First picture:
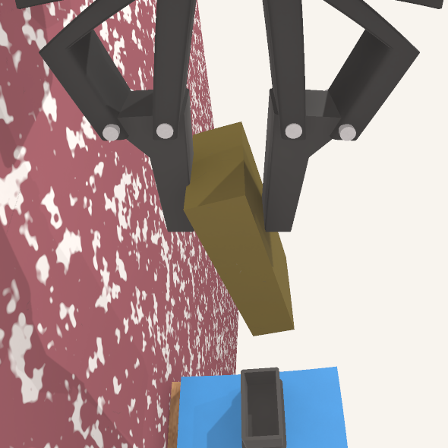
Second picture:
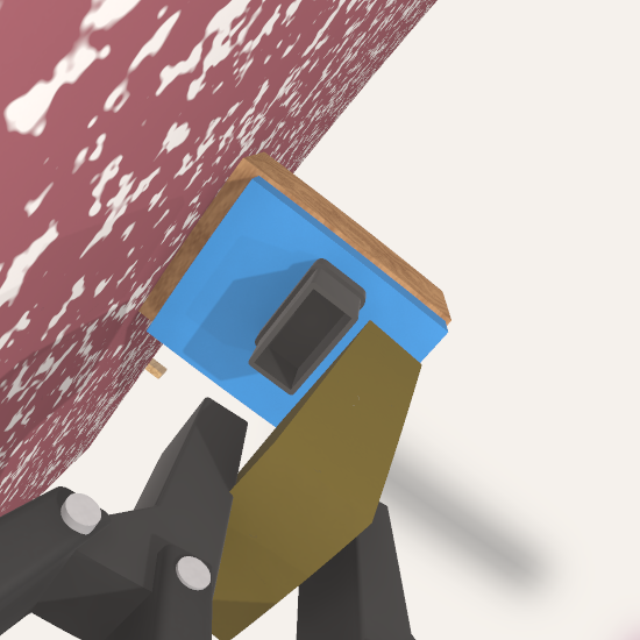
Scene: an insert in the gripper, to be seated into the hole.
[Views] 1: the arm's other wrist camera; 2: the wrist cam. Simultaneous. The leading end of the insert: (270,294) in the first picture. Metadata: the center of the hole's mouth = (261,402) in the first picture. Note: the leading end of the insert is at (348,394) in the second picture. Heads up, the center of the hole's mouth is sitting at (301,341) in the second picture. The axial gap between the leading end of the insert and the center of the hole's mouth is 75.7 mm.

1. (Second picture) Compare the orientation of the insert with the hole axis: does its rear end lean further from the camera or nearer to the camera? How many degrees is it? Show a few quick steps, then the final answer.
Tip at (348,394)
50 mm back along its center line: (296,478)
If it were straight, that would be at (332,503)
The difference has a component of 13.1 px nearer to the camera
At about 3.99 px/mm, that's 13.1 / 3.99 = 3.3 mm
Its rear end leans asin(3.3 / 50) = 4° that way, so its tip points further from the camera
Final answer: nearer, 4°
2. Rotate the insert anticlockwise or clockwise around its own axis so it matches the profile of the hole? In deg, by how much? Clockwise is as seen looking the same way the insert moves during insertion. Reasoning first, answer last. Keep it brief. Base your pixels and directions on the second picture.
Across its tip, its midline runs from (323,372) to (373,415)
Matched to the hole, that would run from (323,372) to (373,415)
So it's rolled about 0°
Final answer: 0°
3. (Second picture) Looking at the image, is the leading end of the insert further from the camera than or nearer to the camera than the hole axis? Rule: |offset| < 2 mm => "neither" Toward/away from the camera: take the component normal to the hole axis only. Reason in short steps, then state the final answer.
The second picture: tip at (348,394), hole at (301,341)
The first picture: tip at (270,294), hole at (261,402)
Let g be the gap along the axis, d the offset away from the second picture's camera, and s the offset to the right in the second picture
s ≈ 19.5 mm
In the second picture it looks 9.2 mm out along the axis: 0.39 g + 0.92 d - 0.1 s = 9.2
In the first picture it looks 47.6 mm out along the axis: 0.32 g - 0.91 d + 0.27 s = 47.6
Solving: g = 75.6 mm, d = -19.9 mm
Final answer: nearer
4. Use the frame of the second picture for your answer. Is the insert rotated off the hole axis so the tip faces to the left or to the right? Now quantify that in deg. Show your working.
Tip at (348,394)
50 mm back along its center line: (296,478)
If it were straight, that would be at (332,503)
The difference has a component of 41.3 px to the left
At about 5.0 px/mm, that's 41.3 / 5.0 = 8.3 mm
Its rear end leans asin(8.3 / 50) = 10° that way, so its tip points to the right
Final answer: right, 10°
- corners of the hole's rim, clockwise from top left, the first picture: (244,372), (275,370), (279,434), (245,436)
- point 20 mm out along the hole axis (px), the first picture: (259,391)
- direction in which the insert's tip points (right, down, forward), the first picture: [0.30, 0.63, 0.71]
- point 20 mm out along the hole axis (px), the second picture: (294,360)
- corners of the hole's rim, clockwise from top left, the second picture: (313,288), (351,318), (290,389), (254,362)
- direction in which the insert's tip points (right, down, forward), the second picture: [0.27, -0.22, 0.94]
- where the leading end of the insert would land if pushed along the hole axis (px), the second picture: (360,308)
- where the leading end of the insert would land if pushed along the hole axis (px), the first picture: (275,362)
